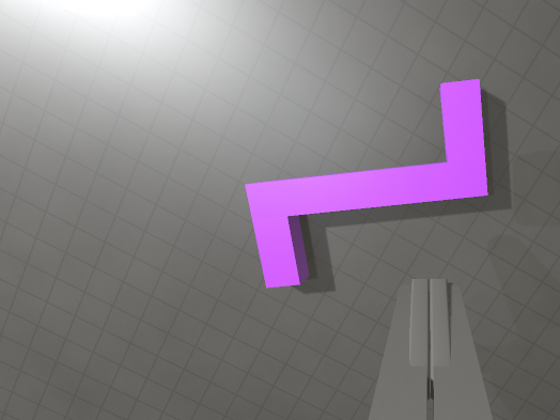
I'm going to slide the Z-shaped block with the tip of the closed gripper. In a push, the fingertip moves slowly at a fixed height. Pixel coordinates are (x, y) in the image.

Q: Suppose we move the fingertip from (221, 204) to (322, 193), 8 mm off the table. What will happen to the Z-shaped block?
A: It slides along with almost no turn.
